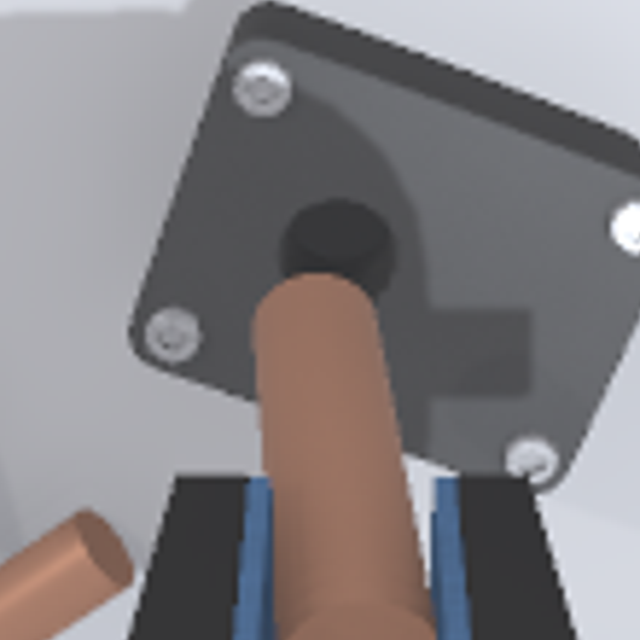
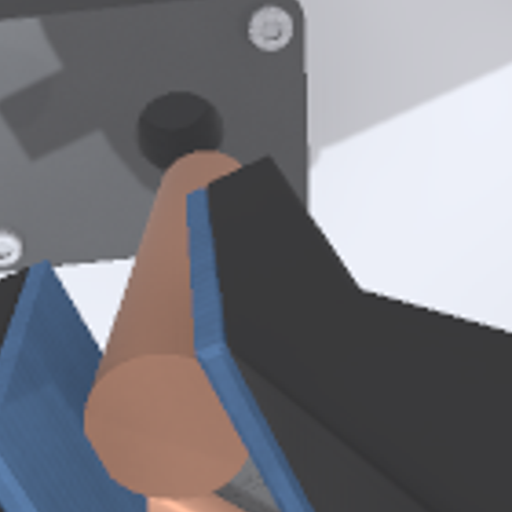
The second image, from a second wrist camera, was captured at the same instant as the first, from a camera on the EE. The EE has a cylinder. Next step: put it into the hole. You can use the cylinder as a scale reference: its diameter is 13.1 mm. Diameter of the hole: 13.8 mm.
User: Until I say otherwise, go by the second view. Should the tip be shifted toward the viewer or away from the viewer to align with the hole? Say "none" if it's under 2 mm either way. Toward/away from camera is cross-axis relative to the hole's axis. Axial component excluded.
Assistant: none

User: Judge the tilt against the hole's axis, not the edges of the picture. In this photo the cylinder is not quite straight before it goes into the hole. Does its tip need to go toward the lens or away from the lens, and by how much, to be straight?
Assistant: Toward the lens, 7.7°

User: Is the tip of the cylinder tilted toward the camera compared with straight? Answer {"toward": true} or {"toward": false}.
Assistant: {"toward": false}

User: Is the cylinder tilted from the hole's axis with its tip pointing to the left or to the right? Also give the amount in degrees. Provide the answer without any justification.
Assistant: 7.1° right

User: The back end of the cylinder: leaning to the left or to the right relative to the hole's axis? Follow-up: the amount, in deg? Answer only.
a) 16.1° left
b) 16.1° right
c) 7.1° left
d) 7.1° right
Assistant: c

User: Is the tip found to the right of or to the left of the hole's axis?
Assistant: right

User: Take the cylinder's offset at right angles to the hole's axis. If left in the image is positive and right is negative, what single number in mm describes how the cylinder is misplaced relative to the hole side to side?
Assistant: -2.3 mm

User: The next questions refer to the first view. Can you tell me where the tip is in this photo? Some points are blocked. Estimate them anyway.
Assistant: [315, 328]

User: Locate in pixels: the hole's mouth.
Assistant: [338, 257]

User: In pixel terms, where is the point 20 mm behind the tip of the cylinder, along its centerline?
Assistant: [329, 431]

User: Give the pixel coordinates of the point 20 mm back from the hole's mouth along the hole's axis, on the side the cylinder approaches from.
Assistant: [337, 314]

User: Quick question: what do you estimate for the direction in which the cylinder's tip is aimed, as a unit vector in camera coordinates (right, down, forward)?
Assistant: [-0.08, -0.56, 0.83]

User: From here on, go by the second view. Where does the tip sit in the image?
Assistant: [207, 197]

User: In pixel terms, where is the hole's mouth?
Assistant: [179, 134]

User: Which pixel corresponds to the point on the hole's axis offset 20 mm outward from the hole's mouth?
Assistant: [187, 185]

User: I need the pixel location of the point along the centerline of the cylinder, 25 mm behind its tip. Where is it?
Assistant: [194, 273]

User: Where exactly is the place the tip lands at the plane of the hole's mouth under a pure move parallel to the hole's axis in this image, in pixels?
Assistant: [192, 130]

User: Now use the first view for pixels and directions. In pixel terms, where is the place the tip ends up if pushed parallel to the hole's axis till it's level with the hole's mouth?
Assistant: [319, 253]

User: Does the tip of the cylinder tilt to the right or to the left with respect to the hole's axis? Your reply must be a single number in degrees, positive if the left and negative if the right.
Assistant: 5.2

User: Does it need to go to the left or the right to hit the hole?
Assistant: right

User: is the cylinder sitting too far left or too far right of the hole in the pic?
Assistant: too far left
